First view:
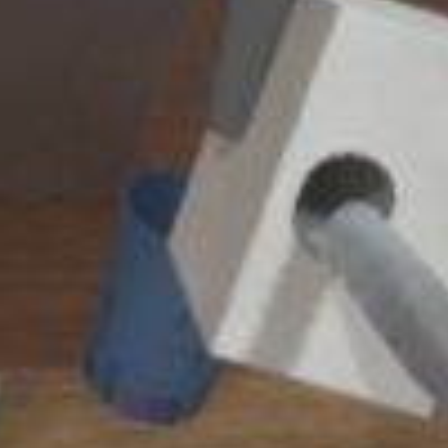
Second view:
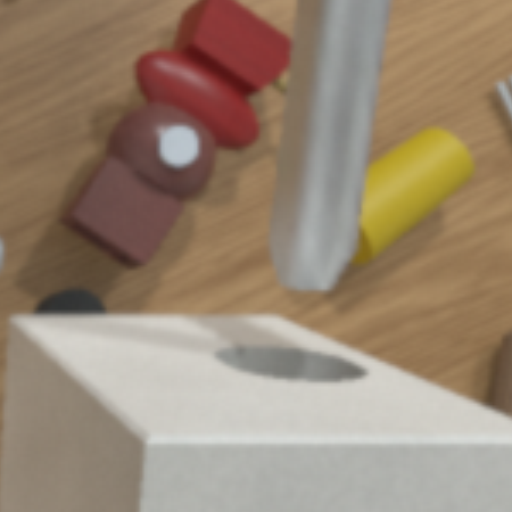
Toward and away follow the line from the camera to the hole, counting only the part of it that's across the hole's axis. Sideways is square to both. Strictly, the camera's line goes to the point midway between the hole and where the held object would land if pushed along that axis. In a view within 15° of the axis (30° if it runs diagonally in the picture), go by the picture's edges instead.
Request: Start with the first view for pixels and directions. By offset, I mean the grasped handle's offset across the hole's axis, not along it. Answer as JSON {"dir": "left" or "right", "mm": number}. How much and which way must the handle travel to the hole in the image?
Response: {"dir": "right", "mm": 1.5}

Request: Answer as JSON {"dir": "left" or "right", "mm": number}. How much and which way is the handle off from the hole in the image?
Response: {"dir": "left", "mm": 1.5}
